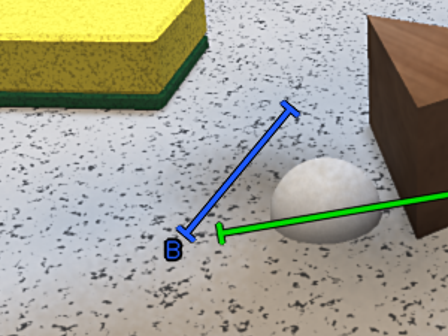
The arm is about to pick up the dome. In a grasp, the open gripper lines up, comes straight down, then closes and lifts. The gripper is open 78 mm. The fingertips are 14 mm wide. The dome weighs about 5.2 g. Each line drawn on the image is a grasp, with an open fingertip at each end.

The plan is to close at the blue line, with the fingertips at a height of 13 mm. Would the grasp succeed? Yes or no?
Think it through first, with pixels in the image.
Open fingertips: [186, 233] and [290, 108]
Way in: clear.
Between the pads: nothing. They close 8 mm to the side of it.
Answer: No
